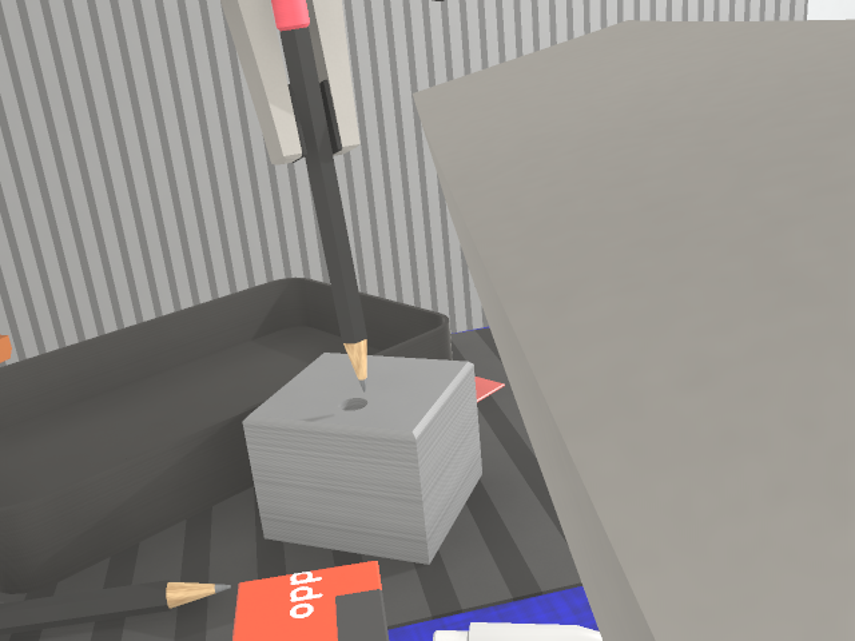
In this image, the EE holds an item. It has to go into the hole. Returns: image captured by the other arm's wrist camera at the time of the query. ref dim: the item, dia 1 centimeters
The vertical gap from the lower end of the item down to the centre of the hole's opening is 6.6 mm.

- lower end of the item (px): (364, 391)
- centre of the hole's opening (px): (353, 404)
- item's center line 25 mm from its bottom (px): (351, 325)
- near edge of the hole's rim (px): (354, 410)
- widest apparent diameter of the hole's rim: 29 px
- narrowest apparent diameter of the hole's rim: 12 px
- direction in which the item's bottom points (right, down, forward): [0.15, 0.92, 0.37]
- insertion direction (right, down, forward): [0.09, 0.93, 0.34]
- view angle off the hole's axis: 65 degrees
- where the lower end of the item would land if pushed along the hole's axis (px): (367, 408)
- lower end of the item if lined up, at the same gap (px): (351, 387)
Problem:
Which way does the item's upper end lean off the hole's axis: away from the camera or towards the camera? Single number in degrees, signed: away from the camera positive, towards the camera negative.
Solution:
-1
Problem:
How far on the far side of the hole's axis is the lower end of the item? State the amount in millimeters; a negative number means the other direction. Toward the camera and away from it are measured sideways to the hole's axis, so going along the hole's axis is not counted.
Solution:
-5
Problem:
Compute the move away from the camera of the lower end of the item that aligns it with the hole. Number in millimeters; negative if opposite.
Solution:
5
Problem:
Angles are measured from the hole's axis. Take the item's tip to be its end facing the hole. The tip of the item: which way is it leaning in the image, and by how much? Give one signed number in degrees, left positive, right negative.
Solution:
-3°
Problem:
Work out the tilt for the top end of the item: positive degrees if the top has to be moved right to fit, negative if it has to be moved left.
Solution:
+3°
